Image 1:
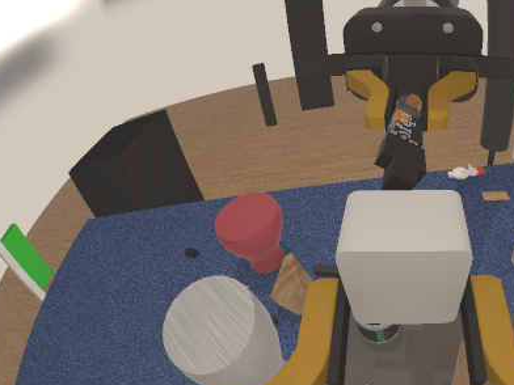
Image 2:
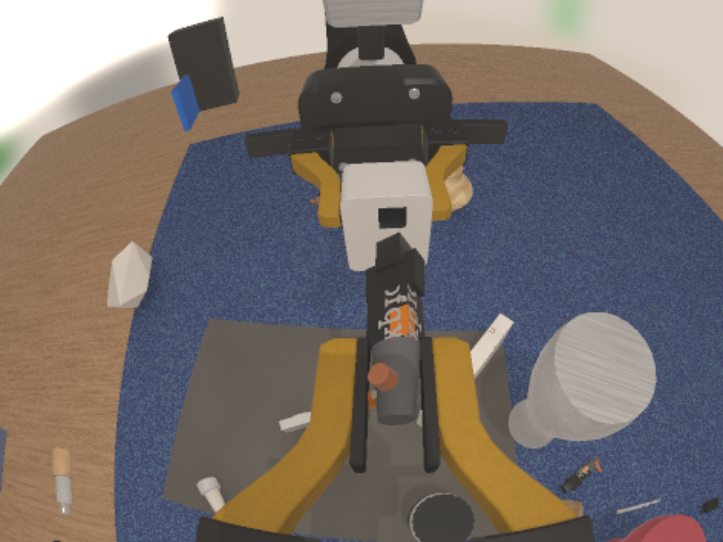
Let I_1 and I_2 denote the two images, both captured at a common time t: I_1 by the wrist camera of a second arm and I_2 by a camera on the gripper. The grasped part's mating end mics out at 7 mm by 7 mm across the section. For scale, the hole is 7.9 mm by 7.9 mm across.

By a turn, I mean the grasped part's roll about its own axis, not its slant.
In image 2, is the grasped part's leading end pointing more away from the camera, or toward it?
Away
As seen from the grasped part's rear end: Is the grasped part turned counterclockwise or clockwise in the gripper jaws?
Counterclockwise
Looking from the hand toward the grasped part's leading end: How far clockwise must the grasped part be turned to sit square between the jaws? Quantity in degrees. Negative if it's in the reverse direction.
31
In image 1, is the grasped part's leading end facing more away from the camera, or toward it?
Toward
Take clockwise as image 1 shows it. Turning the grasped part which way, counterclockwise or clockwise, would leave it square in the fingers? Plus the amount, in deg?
31° counterclockwise
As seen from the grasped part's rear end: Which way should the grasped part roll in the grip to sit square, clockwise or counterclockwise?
Clockwise
